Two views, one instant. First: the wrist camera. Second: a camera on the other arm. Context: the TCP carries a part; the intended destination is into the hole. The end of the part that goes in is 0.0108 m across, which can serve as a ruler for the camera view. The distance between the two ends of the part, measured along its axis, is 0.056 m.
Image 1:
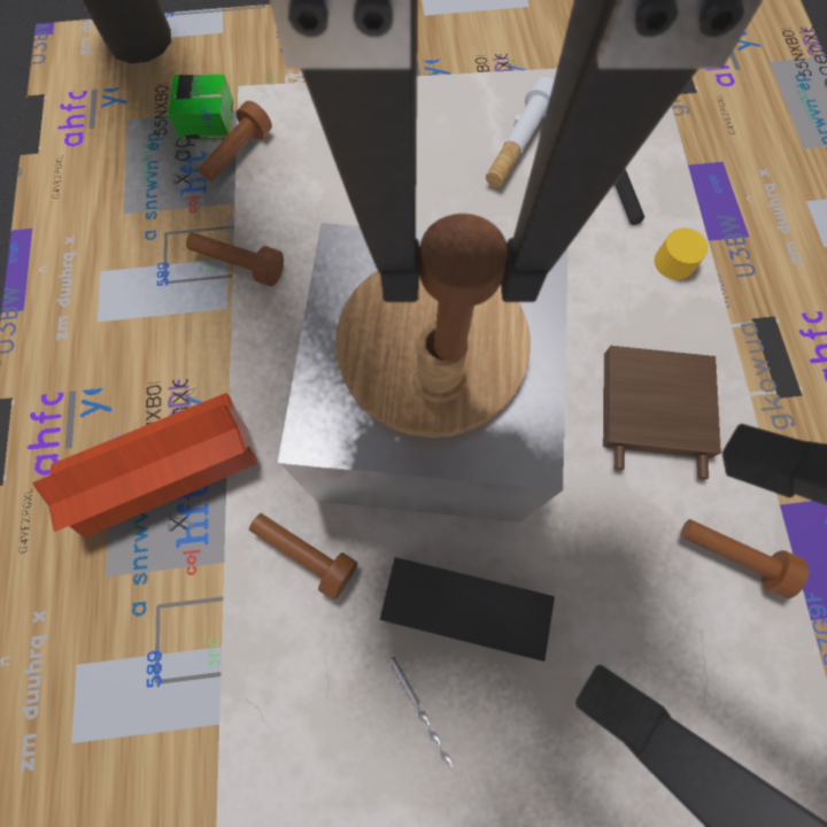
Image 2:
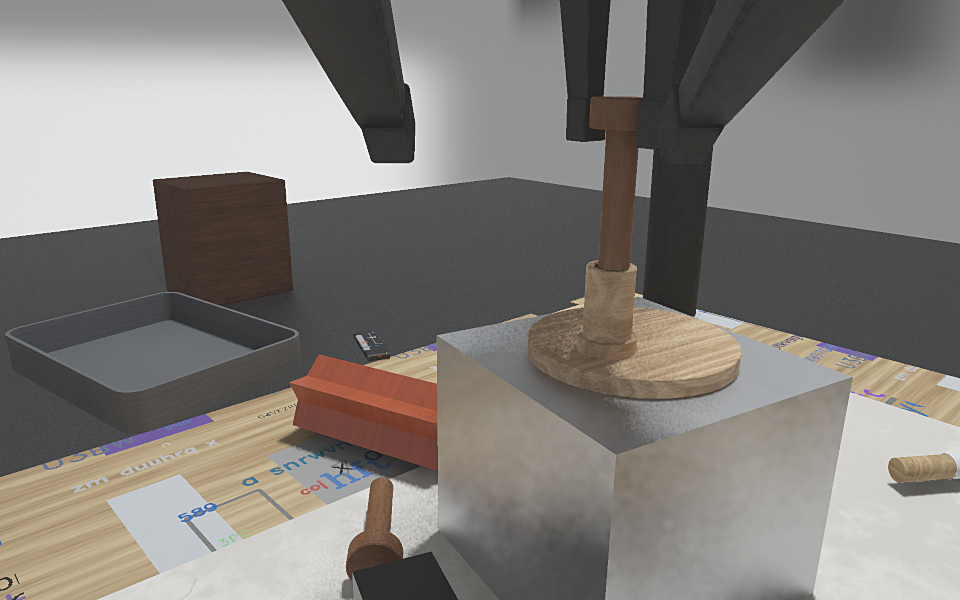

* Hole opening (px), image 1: (443, 342)
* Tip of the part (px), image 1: (450, 345)
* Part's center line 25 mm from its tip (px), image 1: (455, 310)
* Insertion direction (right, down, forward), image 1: [0.00, 0.31, 0.95]
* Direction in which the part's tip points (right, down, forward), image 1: [0.00, 0.31, 0.95]
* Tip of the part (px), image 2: (613, 266)
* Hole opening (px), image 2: (611, 265)
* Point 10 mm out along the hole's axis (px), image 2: (613, 237)
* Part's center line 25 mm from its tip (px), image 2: (618, 194)
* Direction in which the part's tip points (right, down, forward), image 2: [-0.01, 0.95, 0.30]
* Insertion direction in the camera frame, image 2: [-0.01, 0.95, 0.30]
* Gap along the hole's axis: 0.4 mm
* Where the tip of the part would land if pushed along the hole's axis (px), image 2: (613, 267)
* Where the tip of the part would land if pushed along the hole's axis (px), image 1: (450, 346)
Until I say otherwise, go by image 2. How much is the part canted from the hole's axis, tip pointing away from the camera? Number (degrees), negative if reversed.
0
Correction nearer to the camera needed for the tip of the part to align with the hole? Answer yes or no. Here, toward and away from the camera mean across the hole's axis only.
No
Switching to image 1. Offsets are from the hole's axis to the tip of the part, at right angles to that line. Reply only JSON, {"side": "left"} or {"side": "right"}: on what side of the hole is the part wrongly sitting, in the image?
{"side": "right"}
